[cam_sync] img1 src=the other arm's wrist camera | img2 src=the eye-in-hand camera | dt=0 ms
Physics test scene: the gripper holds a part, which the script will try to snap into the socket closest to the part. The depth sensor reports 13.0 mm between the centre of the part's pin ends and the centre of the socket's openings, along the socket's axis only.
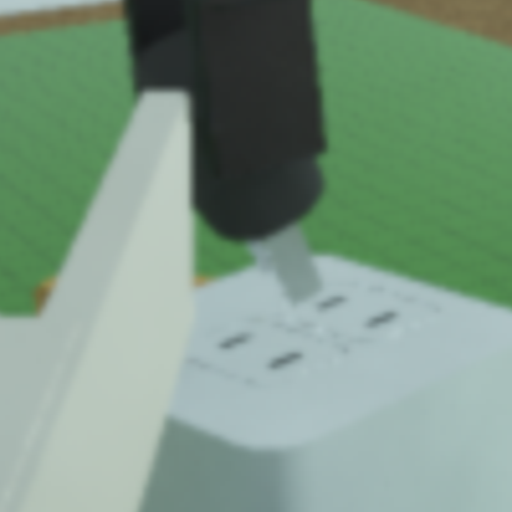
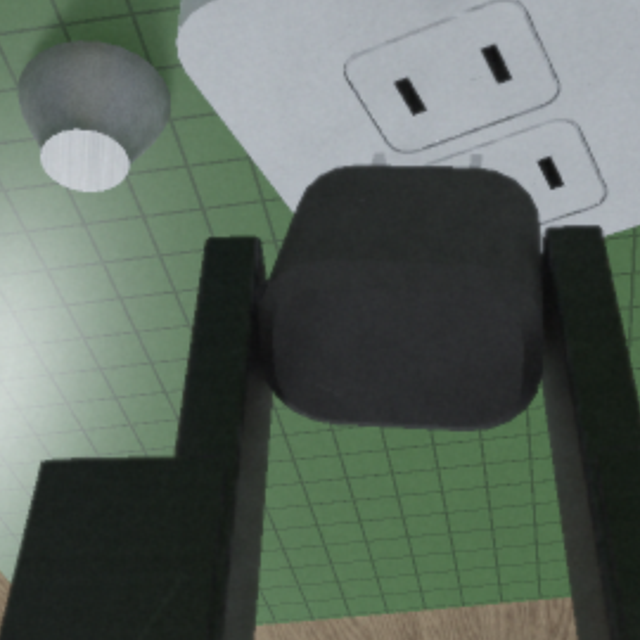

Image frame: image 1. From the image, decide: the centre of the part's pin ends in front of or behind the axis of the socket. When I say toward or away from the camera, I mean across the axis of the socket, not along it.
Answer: in front

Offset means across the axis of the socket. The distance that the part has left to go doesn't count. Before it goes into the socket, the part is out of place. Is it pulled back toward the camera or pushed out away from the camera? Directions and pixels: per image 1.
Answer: Pulled back

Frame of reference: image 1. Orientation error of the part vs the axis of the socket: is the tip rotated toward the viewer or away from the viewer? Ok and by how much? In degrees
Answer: away, 16°

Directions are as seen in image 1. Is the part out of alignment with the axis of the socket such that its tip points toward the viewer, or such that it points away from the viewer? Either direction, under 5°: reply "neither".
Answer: away

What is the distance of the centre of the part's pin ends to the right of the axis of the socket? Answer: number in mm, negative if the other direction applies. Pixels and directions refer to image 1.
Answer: 6.0

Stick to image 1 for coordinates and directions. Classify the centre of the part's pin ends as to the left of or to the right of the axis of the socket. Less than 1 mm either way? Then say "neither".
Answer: right

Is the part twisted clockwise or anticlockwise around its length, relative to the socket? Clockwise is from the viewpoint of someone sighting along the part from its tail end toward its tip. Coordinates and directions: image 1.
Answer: clockwise

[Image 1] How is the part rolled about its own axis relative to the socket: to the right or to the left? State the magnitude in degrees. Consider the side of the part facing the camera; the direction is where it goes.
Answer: left, 22°
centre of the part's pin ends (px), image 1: (292, 281)
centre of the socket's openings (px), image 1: (259, 350)
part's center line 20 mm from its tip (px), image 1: (252, 186)
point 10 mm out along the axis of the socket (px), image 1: (257, 294)
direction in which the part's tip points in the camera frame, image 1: [0.29, 0.85, 0.44]
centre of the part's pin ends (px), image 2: (428, 174)
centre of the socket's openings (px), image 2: (453, 80)
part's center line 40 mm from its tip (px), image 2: (401, 331)
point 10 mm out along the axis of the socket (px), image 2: (460, 130)
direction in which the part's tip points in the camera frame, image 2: [0.14, -0.45, 0.88]
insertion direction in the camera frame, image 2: [-0.02, -0.75, 0.66]
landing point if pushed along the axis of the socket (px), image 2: (421, 108)
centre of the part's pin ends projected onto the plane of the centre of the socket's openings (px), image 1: (295, 354)

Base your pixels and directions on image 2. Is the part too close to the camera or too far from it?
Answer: Too far

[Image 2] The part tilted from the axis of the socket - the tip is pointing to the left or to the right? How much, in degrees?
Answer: right, 6°

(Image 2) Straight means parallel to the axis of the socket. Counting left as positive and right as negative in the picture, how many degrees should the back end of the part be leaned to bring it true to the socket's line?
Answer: -6°
